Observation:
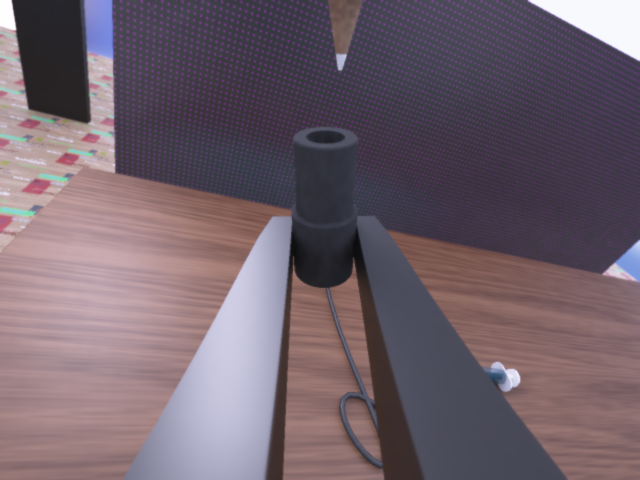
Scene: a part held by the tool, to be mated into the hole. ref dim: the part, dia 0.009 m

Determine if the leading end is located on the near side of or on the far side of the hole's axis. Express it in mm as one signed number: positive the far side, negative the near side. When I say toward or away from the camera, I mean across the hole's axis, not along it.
+2.8

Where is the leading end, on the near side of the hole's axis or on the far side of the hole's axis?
Far side

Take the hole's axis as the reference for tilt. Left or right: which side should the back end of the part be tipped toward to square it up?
Left

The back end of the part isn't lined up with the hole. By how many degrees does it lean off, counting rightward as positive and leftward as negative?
+2°

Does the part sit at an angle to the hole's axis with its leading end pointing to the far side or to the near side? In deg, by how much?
Far side, 1°
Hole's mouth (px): (325, 136)
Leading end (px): (340, 69)
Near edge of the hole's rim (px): (325, 143)
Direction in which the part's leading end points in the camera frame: [-0.04, 0.79, 0.61]
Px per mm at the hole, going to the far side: 1.3
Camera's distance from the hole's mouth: 9.2 cm
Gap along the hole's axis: 15.6 mm
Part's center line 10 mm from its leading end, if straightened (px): (341, 21)
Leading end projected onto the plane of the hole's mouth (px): (337, 133)
